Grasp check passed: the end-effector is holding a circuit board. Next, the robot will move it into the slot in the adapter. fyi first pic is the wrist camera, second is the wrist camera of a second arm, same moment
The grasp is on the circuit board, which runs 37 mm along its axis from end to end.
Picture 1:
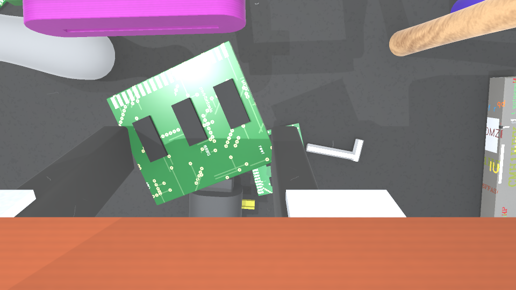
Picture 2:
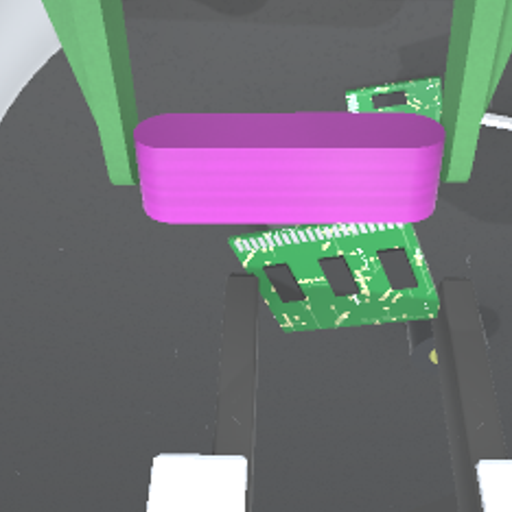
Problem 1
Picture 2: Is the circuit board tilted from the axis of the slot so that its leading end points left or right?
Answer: Left
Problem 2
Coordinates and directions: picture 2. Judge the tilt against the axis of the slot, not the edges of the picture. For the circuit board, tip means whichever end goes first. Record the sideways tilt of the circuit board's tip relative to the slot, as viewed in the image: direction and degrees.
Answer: Left, 20.9°
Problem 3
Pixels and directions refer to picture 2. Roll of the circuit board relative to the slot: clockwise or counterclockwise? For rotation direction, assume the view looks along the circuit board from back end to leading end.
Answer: Counterclockwise
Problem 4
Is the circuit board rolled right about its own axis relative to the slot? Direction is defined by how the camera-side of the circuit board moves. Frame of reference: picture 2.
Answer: No
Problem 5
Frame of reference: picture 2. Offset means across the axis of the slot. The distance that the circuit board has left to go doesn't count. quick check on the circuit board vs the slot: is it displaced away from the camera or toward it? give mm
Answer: away from the camera, 5.2 mm
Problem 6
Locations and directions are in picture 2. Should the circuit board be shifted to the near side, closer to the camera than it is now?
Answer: Yes
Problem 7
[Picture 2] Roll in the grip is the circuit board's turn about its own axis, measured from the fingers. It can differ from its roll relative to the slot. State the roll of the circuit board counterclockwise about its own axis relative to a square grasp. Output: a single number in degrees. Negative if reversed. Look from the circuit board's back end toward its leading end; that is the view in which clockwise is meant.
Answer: +9.1
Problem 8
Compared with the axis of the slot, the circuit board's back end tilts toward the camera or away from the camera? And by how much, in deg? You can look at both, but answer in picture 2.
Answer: Away, 6.8°
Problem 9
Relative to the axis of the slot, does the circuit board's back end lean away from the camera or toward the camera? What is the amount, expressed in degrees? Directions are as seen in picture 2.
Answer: Away, 6.8°
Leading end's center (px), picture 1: [165, 71]
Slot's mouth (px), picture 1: [141, 28]
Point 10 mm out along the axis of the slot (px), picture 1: [142, 64]
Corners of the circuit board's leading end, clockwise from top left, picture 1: [106, 98], [227, 40], [229, 41], [109, 98]
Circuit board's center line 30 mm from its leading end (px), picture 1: [206, 162]
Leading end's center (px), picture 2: [312, 225]
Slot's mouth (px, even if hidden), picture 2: [291, 198]
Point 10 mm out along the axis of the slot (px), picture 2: [290, 236]
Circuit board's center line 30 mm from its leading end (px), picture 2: [353, 306]
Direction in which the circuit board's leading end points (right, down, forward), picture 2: [-0.36, -0.75, -0.55]
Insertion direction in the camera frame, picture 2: [0.00, -0.86, -0.51]
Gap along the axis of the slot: 10.8 mm
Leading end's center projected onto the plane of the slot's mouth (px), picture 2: [313, 184]
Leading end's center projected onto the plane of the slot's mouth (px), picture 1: [164, 34]
